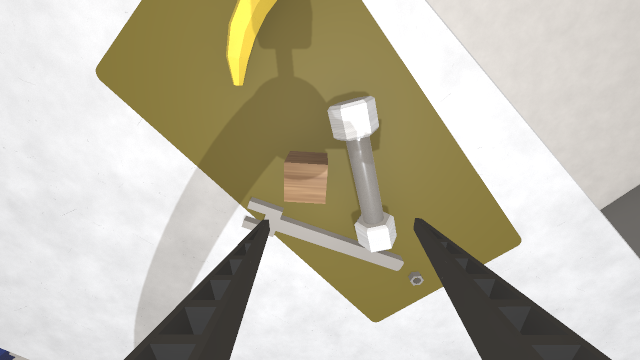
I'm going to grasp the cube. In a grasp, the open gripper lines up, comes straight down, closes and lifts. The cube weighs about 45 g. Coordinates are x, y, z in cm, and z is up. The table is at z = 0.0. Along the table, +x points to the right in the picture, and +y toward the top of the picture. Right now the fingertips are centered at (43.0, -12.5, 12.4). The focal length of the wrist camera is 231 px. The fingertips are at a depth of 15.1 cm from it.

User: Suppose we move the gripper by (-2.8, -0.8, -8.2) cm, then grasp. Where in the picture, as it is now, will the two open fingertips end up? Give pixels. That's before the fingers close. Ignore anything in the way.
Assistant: (260, 185) and (354, 184)

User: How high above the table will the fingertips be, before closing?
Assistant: 4.2 cm

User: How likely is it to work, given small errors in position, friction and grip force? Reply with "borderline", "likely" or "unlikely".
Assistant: borderline

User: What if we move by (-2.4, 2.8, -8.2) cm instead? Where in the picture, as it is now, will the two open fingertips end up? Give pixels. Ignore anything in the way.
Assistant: (260, 150) and (360, 149)

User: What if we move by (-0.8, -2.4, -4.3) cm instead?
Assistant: (272, 220) and (382, 219)
